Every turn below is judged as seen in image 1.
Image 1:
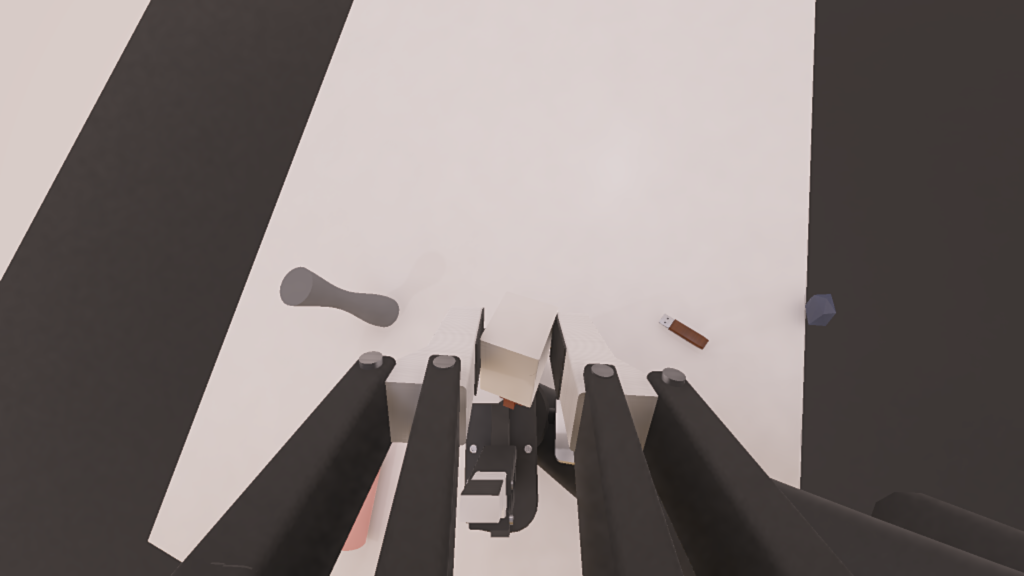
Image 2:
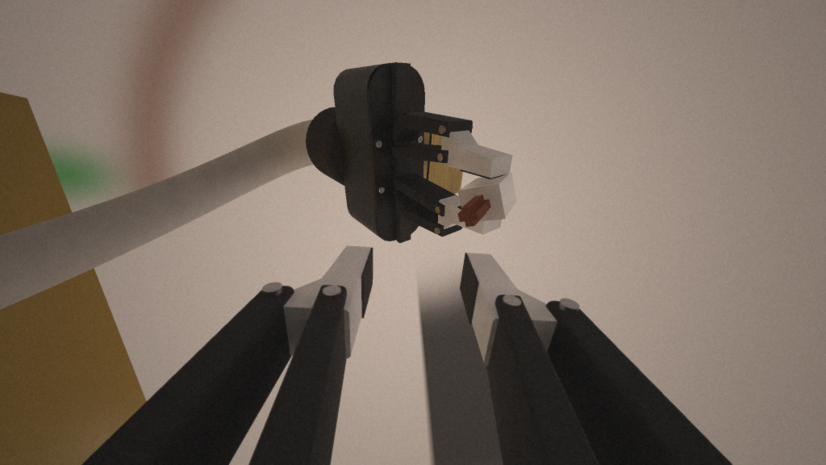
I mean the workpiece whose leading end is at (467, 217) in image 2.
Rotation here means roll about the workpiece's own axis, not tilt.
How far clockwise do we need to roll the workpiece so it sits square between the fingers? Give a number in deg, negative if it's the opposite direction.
-19
